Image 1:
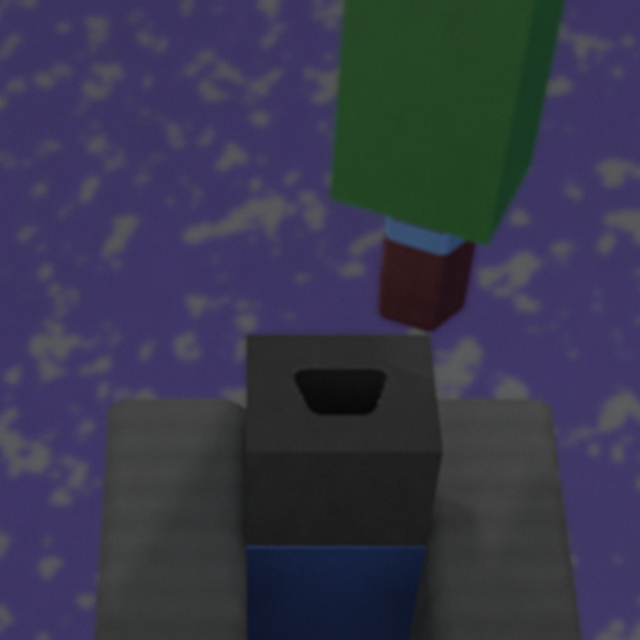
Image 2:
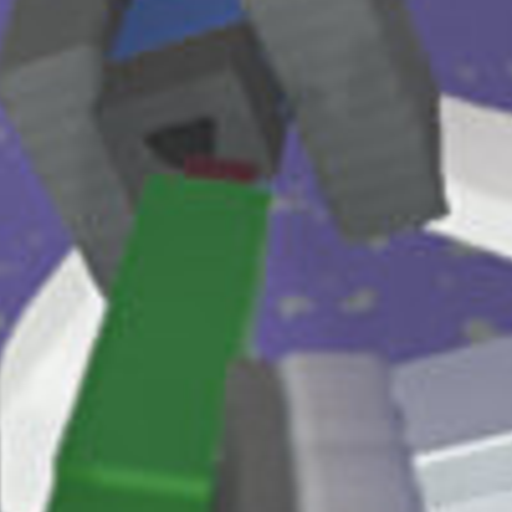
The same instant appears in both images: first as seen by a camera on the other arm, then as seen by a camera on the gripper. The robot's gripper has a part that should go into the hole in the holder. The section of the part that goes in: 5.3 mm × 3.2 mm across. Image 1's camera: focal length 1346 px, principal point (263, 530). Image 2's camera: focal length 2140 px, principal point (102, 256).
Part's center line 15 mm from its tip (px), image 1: (446, 79)
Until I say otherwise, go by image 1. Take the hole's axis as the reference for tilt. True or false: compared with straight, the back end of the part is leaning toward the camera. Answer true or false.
false
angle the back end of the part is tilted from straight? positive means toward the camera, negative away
-3°
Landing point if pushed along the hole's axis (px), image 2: (231, 134)
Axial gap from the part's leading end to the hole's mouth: 7 mm
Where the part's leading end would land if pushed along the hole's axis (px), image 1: (402, 393)
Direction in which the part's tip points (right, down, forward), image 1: [-0.02, 0.62, 0.79]
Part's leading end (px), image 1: (413, 309)
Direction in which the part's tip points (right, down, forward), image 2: [0.16, -0.43, 0.89]
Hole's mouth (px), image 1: (341, 390)
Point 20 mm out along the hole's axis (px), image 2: (150, 272)
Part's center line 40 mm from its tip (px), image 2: (145, 460)
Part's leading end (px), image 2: (221, 176)
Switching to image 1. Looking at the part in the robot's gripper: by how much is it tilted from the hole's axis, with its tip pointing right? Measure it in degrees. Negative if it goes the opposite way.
0
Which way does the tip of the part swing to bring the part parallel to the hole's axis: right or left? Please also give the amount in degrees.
0 degrees
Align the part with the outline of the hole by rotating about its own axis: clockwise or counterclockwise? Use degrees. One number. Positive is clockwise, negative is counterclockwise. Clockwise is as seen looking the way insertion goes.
-25
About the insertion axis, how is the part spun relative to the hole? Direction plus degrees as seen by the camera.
CW 25°
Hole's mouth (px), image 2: (184, 145)
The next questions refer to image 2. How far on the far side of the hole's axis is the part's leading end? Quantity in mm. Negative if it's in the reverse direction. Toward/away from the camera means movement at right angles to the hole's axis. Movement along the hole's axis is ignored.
-2
